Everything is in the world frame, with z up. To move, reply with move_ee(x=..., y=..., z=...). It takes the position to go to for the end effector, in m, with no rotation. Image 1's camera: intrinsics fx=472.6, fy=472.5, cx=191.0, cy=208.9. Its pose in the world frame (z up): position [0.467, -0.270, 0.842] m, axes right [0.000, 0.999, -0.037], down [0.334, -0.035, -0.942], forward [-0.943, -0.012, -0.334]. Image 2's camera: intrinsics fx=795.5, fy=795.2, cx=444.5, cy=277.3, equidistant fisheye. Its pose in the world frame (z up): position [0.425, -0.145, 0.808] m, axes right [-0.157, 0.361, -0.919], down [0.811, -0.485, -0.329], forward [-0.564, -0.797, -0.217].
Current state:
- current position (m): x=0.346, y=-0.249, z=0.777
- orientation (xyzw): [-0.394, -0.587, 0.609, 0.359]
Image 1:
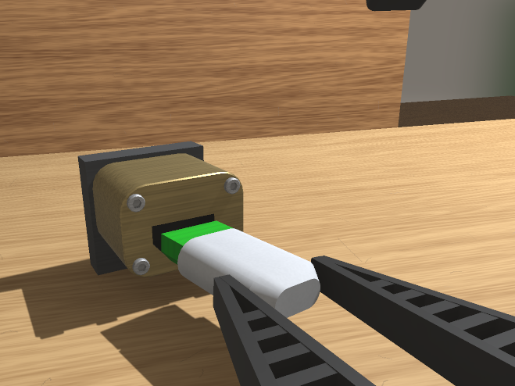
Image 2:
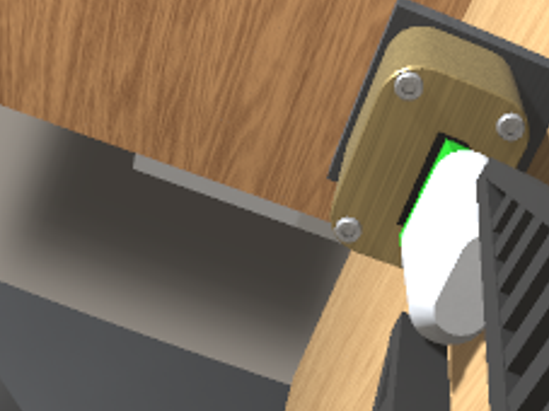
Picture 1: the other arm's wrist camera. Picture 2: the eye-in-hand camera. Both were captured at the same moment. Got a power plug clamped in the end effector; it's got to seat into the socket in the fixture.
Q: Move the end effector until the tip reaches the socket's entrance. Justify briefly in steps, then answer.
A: Now at x=0.346, y=-0.249, z=0.777
Move by x=-0.004, y=-0.002, z=0.001
x: 0.346 - 0.004 = 0.342
y: -0.249 - 0.002 = -0.251
z: 0.777 + 0.001 = 0.778
Answer: move_ee(x=0.342, y=-0.251, z=0.778)
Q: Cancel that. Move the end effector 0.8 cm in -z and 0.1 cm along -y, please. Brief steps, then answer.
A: Now at x=0.346, y=-0.249, z=0.777
Move by x=0.000, y=-0.001, z=-0.008
x: 0.346 + 0.000 = 0.346
y: -0.249 - 0.001 = -0.250
z: 0.777 - 0.008 = 0.769
Answer: move_ee(x=0.346, y=-0.250, z=0.769)
